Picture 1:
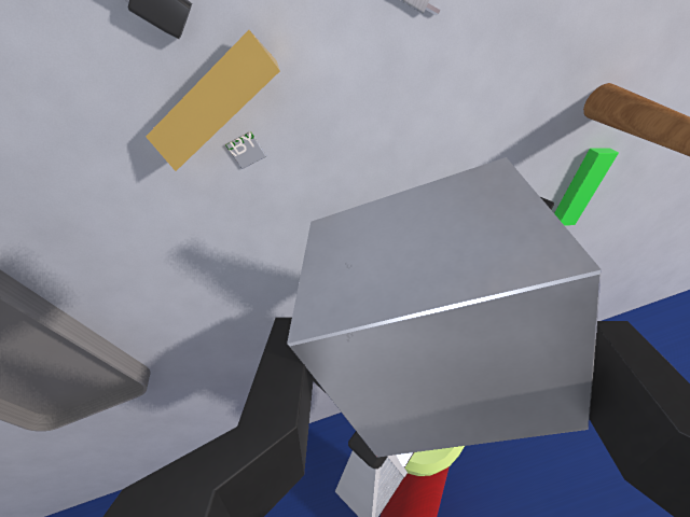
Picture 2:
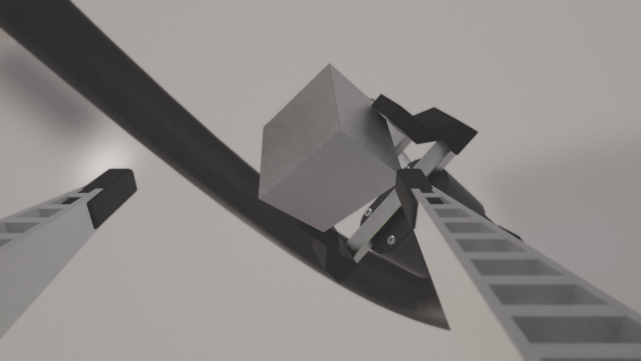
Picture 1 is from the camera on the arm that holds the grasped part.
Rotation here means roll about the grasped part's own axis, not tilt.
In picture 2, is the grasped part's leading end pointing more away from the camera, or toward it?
toward

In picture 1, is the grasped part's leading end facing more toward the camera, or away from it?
away

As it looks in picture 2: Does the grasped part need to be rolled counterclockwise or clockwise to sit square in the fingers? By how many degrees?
counterclockwise, 22 degrees

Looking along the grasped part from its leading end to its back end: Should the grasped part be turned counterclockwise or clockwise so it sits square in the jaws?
counterclockwise
